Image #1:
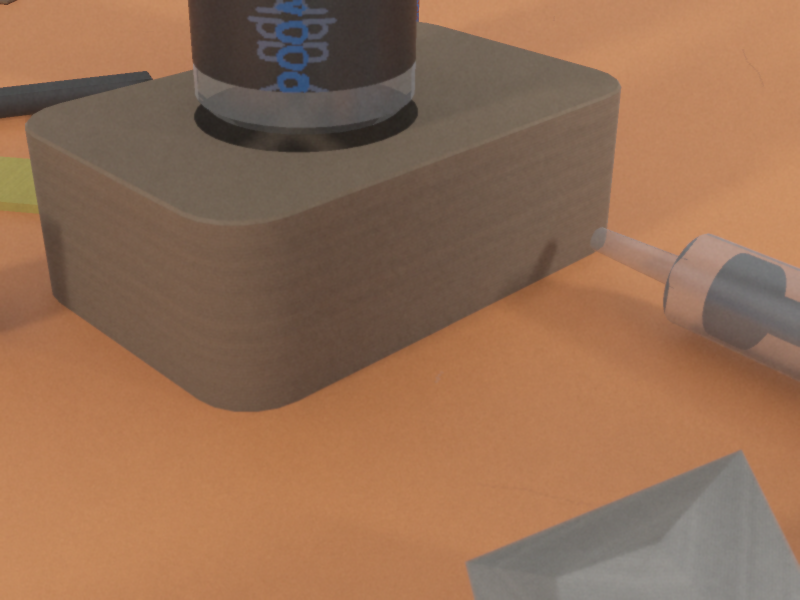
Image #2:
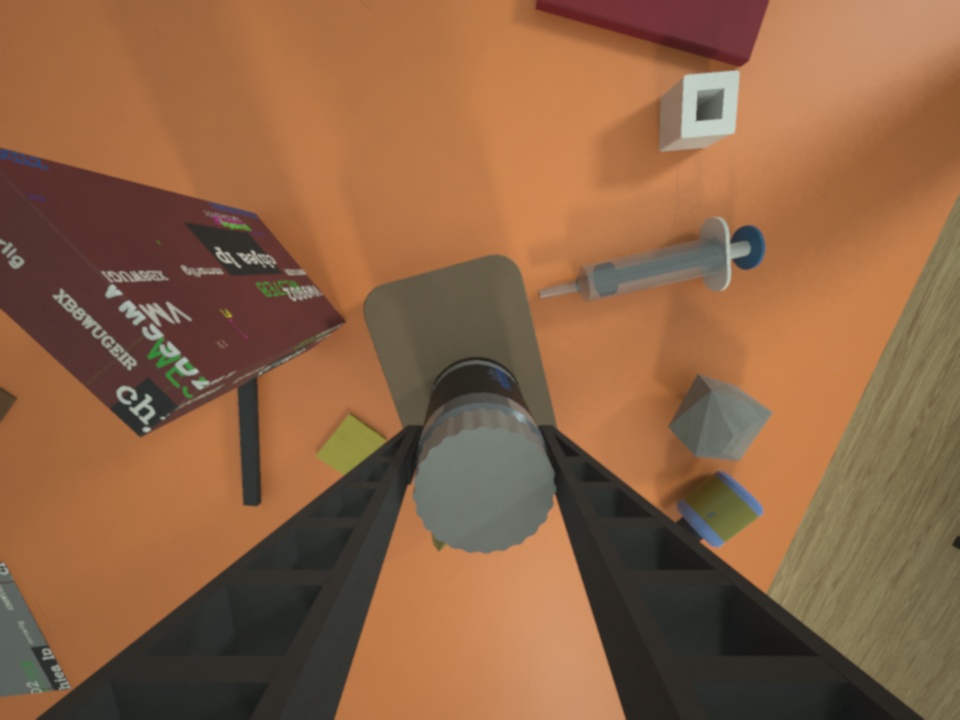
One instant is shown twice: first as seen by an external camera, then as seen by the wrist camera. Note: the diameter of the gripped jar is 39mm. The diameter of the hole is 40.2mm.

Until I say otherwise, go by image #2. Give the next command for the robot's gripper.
It's lined up and straight, so push it straight in.
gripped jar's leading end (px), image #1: (306, 98)
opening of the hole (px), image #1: (306, 111)
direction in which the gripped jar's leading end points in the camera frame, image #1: [-0.02, 0.87, 0.49]
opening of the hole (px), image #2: (476, 401)
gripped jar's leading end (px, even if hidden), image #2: (475, 403)
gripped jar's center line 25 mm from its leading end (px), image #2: (478, 427)
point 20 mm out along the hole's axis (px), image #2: (477, 419)
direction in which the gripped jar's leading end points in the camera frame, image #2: [-0.05, -0.24, 0.97]
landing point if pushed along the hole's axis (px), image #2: (475, 401)
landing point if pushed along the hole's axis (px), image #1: (306, 110)
